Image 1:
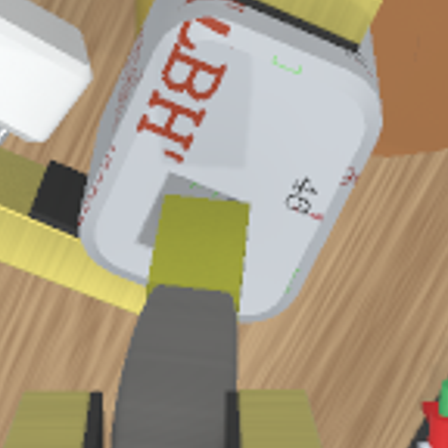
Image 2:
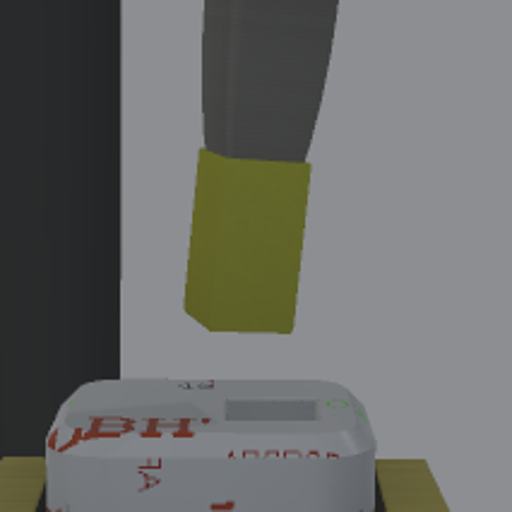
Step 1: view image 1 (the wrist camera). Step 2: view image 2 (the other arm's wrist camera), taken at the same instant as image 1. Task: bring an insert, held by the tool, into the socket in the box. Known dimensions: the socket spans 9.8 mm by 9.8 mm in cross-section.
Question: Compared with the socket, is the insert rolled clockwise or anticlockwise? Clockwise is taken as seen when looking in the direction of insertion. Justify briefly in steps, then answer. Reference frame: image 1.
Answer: Across its leading end, its midline runs from (164, 228) to (244, 237)
Matched to the socket, that would run from (167, 217) to (241, 248)
So it's rolled about 19° anticlockwise
So: anticlockwise
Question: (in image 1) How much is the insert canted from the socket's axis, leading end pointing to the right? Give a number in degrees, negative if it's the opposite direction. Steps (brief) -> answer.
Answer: Leading end at (204, 233)
30 mm back along its center line: (180, 389)
If it were straight, that would be at (195, 366)
The difference has a component of 13.2 px to the left
At about 10.23 px/mm, that's 13.2 / 10.23 = 1.3 mm
Its back end leans asin(1.3 / 30) = 2° that way, so its leading end points to the right
So: 2
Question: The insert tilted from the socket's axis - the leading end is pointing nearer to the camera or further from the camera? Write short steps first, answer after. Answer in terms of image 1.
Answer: Leading end at (204, 233)
30 mm back along its center line: (180, 389)
If it were straight, that would be at (195, 366)
The difference has a component of 25.1 px further from the camera
At about 8.89 px/mm, that's 25.1 / 8.89 = 2.8 mm
Its back end leans asin(2.8 / 30) = 5° that way, so its leading end points nearer to the camera
So: nearer
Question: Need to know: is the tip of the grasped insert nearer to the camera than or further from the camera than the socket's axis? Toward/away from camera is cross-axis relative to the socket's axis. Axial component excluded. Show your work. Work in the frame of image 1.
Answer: Image 1: leading end at (204, 233), socket at (191, 224)
Image 2: leading end at (236, 322), socket at (272, 408)
Let g be the gap along the axis, d the offset away from image 1's camera, and s the offset to the right in image 1
s ≈ 1.5 mm
In image 1 it looks 0.8 mm out along the axis: 0.43 g + 0.9 d - 0.01 s = 0.8
In image 2 it looks 9.2 mm out along the axis: 0.97 g + 0.09 d + 0.24 s = 9.2
Solving: g = 9.4 mm, d = -3.6 mm
So: nearer
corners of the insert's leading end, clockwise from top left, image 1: (166, 194), (248, 202), (241, 271), (161, 262)
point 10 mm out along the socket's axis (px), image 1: (188, 262)
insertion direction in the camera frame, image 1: [0.05, -0.36, 0.93]
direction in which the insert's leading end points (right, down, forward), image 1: [0.10, -0.45, 0.89]
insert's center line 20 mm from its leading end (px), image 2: (255, 141)
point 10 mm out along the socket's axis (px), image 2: (272, 318)
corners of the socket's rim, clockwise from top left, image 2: (228, 397), (314, 397), (319, 419), (227, 419)
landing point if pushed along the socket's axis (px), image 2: (237, 407)
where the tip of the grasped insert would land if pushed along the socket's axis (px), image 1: (206, 197)
